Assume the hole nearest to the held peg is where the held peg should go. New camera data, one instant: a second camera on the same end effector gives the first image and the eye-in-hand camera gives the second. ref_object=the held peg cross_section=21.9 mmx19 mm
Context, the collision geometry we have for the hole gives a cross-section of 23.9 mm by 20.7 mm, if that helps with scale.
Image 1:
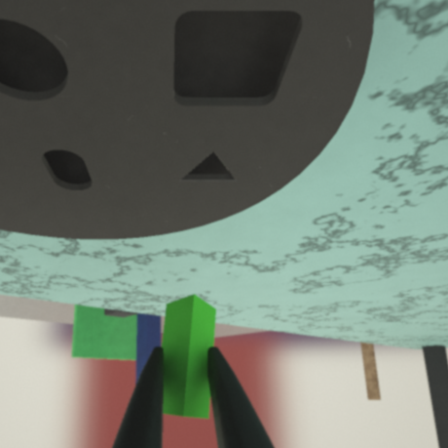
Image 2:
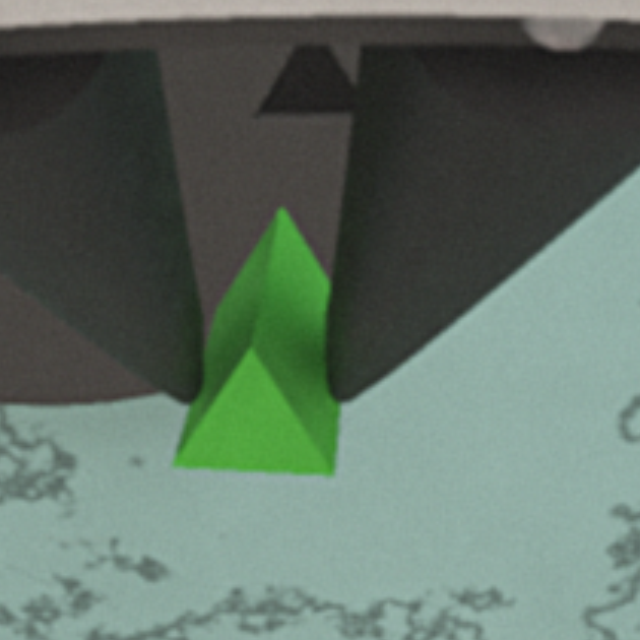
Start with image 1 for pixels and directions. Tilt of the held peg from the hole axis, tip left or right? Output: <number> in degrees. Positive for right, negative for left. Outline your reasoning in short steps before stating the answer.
Tip at (192, 302)
30 mm back along its center line: (185, 375)
If it were straight, that would be at (193, 376)
The difference has a component of 7.6 px left
At about 2.52 px/mm, that's 7.6 / 2.52 = 3.0 mm
Its back end leans asin(3.0 / 30) = 6° that way, so its tip points right
So: +6
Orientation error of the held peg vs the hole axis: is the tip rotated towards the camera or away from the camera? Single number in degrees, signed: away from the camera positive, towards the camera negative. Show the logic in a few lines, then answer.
If it were straight, the held peg would be seen about 78° from end-on
It's seen about 74° from end-on
Its back end leans 78 - 74 = 4° towards the camera, so its tip points away from the camera
So: +4
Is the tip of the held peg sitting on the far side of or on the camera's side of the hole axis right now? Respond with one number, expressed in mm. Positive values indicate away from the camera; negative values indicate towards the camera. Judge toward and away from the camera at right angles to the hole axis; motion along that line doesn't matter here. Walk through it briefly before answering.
Image 1: tip at (192, 302), hole at (209, 172)
Image 2: tip at (282, 277), hole at (312, 86)
Let g be the gap along the axis, d the offset away from image 1's camera, and s the offset to the right in image 1
s ≈ -8.6 mm
In image 1 it looks 51.7 mm out along the axis: 0.86 g + 0.52 d + 0.02 s = 51.7
In image 2 it looks 30.1 mm out along the axis: 0.35 g + 0.93 d + 0.03 s = 30.1
Solving: g = 52.5 mm, d = 12.9 mm
So: +12.9
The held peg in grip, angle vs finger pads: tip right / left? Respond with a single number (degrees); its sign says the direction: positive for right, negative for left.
+6
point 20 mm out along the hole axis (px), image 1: (211, 216)
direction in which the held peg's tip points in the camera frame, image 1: [0.11, -0.95, 0.31]
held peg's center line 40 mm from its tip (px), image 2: (256, 411)
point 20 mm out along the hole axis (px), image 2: (318, 124)
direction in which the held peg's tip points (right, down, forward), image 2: [0.16, -0.50, 0.85]
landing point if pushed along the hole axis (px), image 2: (276, 147)
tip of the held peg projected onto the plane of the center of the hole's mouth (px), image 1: (190, 187)
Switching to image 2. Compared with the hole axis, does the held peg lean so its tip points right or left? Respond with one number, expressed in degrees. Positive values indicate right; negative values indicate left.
+6
